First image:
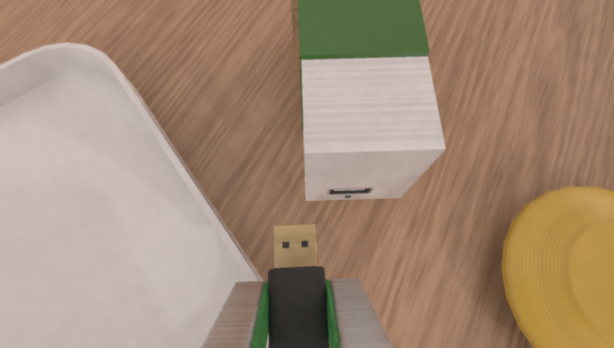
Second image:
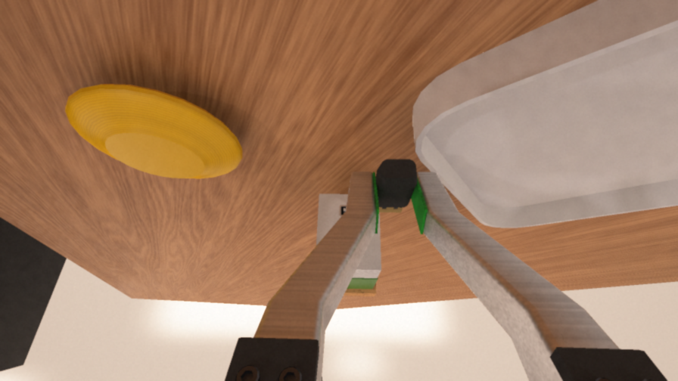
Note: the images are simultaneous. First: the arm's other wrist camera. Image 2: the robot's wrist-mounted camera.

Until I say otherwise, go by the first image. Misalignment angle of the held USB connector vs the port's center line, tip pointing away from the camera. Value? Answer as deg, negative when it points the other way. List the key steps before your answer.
If it were straight, the held USB connector would be seen about 78° from end-on
It's seen about 80° from end-on
Its rear end leans 80 - 78 = 2° away from the camera, so its tip points towards the camera
Final answer: -2

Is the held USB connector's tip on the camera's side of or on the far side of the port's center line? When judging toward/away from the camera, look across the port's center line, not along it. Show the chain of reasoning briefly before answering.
The first image: tip at (294, 225), port at (349, 191)
The second image: tip at (388, 208), port at (352, 210)
Let g be the gap along the axis, d the offset away from the first image's camera, and s the offset to the right in the first image
s ≈ -17.0 mm
In the first image it looks 8.8 mm out along the axis: 0.96 g + 0.29 d + 0.03 s = 8.8
In the second image it looks 1.5 mm out along the axis: 0.36 g + 0.93 d - 0.06 s = 1.5
Solving: g = 10.8 mm, d = -3.7 mm
Final answer: Camera's side

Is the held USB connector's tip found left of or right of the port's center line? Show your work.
Tip at (294, 225), port at (349, 191)
Gap along the axis ≈ 10.7 mm
Pushed straight in, it lands at (294, 190)
Its miss has a component of 55.6 px left
Scale that way ≈ 3.26 px/mm
Offset = 55.6 / 3.26 = 17.1 mm
Final answer: Left
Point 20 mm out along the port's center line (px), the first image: (355, 257)
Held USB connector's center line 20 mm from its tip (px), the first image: (297, 298)
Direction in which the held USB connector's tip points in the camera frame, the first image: [-0.05, -0.95, 0.32]
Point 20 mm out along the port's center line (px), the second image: (353, 195)
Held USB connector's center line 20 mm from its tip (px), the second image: (393, 190)
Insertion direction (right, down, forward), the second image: [0.03, 0.42, 0.91]
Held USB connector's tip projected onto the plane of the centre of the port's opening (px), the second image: (386, 215)

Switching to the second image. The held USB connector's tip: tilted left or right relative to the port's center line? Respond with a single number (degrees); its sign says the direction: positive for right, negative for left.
+1
